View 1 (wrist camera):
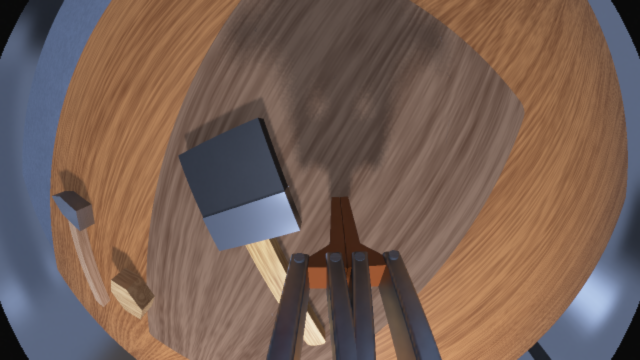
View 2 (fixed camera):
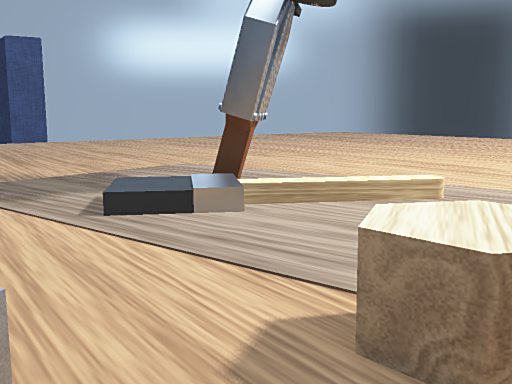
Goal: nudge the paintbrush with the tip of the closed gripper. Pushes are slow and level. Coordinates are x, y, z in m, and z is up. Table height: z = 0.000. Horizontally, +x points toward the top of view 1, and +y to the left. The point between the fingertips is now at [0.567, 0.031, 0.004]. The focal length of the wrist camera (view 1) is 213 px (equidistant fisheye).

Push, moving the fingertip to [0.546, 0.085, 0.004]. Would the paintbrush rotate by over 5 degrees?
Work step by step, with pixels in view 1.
The push goes from [339, 208] to [258, 235].
In view 1, it goes mostly left.
The center of mass is at [258, 237].
The push's line passes through the center of mass.
Pushing left, through the center of mass, slides it with almost no turn.
Answer: No.
